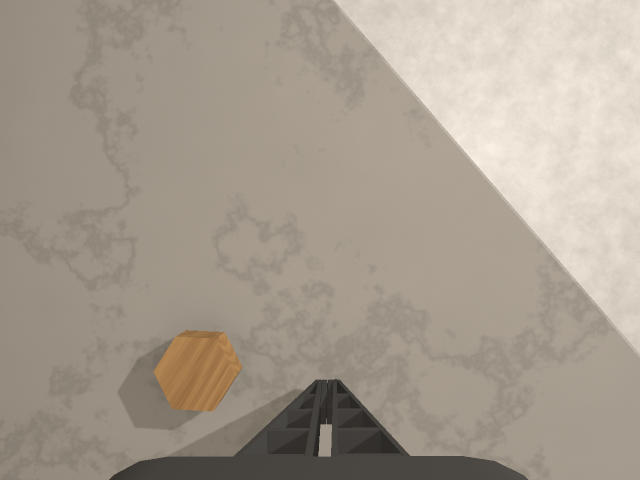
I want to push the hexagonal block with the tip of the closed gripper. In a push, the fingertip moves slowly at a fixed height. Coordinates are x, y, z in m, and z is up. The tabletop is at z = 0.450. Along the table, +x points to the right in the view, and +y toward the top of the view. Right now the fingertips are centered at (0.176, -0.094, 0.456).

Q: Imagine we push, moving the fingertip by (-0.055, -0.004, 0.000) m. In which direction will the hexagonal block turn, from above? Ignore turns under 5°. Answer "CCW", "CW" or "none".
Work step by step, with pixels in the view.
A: The push goes from (327, 387) to (207, 393).
In the view, it goes mostly left.
The center of mass is at (199, 369).
The push's line passes below the center of mass.
Pushing left, below the center of mass, turns it clockwise.
Answer: CW

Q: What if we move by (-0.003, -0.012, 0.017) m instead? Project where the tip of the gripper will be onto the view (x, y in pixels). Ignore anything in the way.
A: (319, 432)

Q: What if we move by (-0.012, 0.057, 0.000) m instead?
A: (301, 260)
